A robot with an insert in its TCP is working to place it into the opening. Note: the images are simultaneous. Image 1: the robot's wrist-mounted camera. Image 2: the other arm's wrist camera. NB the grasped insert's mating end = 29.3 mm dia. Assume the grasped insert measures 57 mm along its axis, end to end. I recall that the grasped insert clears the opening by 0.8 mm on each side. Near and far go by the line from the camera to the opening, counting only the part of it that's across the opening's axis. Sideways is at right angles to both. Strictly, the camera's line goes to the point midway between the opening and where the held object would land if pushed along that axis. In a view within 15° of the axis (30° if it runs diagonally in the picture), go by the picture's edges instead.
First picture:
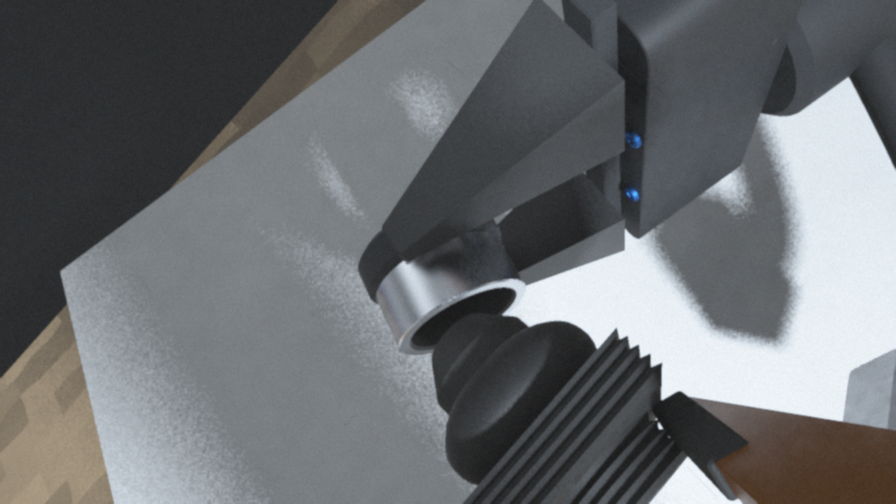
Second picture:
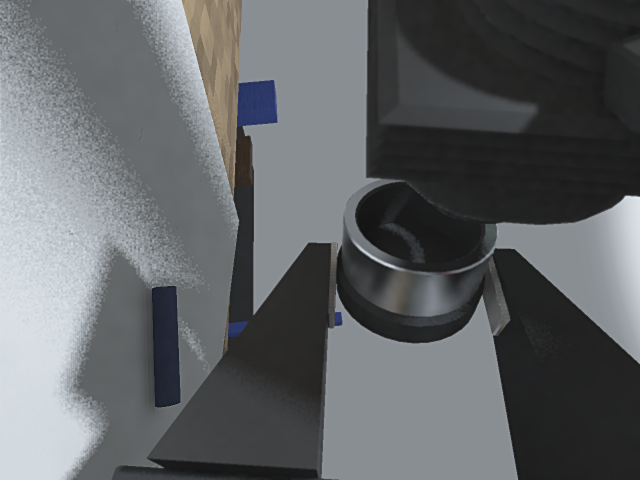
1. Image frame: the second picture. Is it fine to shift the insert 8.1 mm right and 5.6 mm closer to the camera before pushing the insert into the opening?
Not yet. That move goes the wrong way. Tilt the insert's rear end 9° left and 18° farther from the camera, pivoting on its tip. Shift the insert 8.1 mm left and 5.6 mm closer to the camera. Then slide it straight in.

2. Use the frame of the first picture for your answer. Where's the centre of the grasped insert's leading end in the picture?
(456, 340)

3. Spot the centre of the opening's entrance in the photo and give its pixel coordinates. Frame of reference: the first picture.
(464, 320)

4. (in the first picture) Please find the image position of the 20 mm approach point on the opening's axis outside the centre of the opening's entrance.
(497, 385)

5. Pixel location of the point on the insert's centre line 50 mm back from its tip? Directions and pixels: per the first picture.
(613, 486)

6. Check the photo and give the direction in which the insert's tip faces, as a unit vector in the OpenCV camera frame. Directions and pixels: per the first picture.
[-0.68, -0.57, 0.47]

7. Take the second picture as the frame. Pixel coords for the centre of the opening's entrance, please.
(418, 217)

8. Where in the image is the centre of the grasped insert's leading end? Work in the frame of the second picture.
(460, 189)

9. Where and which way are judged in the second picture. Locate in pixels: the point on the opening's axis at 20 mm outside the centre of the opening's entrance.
(433, 147)

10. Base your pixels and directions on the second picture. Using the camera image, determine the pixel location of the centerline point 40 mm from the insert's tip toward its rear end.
(554, 41)

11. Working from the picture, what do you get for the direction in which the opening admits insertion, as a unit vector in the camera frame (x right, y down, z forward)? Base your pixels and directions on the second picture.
[0.02, 0.73, 0.68]

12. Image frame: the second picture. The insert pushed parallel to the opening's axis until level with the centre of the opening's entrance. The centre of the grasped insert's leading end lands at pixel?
(454, 210)

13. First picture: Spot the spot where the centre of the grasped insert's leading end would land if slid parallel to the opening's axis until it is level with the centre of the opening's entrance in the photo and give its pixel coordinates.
(445, 317)

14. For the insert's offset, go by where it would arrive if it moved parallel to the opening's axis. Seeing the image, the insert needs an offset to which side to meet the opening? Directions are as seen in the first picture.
The right

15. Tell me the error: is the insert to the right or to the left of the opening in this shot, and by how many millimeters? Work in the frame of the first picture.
To the left, 4.1 millimeters

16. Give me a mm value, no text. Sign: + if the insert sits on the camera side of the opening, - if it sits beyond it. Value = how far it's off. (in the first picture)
9.0

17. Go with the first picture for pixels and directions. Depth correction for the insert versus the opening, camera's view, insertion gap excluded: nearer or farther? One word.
farther
